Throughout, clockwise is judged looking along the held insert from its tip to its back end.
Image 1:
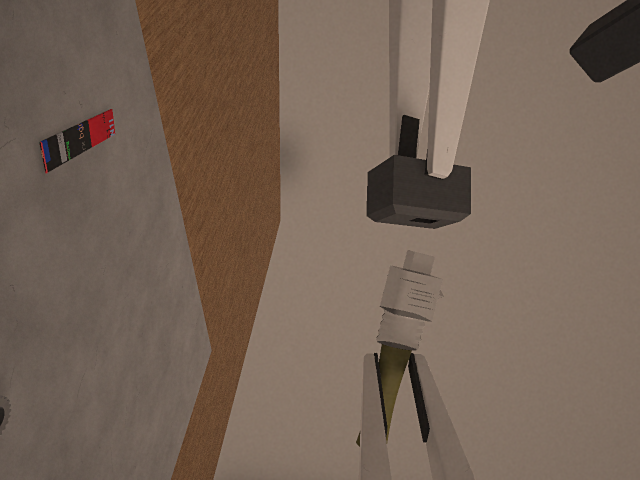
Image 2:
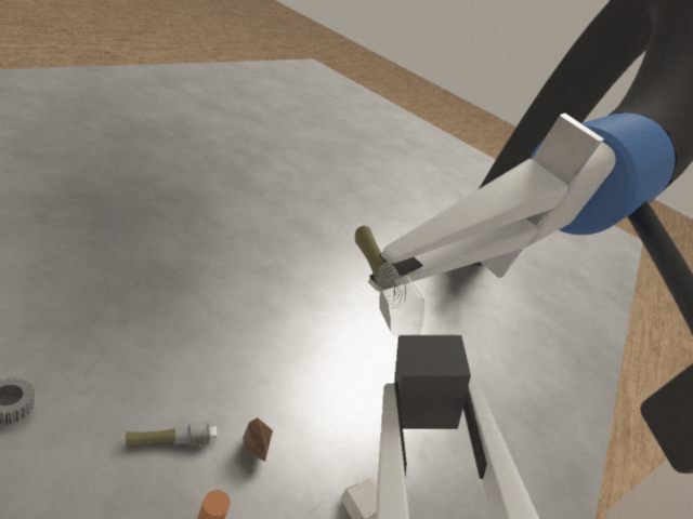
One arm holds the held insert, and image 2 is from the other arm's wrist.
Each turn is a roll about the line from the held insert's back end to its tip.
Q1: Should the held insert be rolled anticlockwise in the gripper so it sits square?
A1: No

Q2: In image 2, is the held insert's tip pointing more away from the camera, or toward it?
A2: Toward
